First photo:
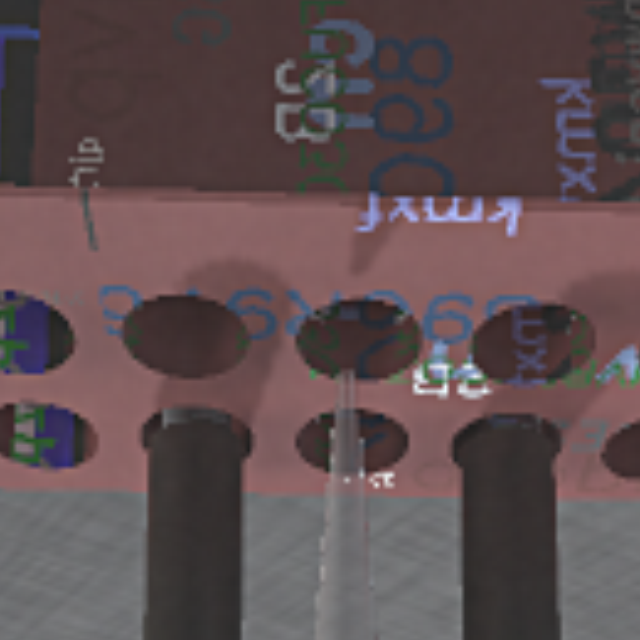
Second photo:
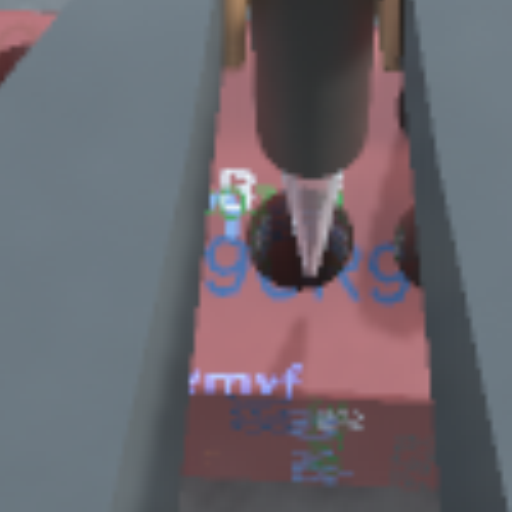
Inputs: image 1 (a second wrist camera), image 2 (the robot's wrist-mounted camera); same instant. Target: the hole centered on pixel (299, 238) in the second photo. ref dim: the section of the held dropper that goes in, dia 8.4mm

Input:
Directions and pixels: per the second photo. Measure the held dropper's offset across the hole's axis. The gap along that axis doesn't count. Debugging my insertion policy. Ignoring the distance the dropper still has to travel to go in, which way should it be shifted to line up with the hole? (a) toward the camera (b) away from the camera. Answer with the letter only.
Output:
b

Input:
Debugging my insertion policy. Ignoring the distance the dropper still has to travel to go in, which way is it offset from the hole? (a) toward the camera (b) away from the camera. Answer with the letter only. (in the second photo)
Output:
a

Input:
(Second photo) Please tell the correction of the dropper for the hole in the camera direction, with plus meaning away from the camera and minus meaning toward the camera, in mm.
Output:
+7.0 mm

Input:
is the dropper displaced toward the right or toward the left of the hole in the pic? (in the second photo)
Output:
toward the right

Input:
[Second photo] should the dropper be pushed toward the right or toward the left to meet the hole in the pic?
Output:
toward the left
